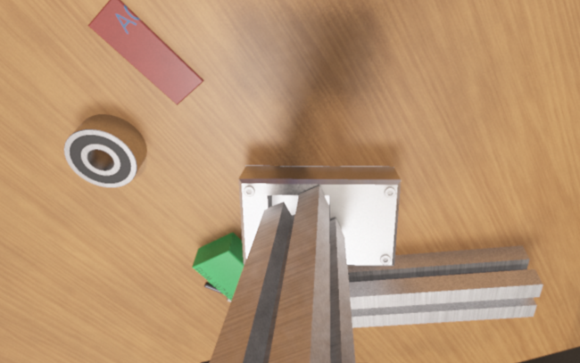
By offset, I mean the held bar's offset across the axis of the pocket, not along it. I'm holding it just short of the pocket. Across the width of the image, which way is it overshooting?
To the right.
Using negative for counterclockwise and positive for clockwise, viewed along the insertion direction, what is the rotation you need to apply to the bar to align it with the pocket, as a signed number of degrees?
+25.5°
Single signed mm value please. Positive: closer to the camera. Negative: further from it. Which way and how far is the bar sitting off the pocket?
2.5
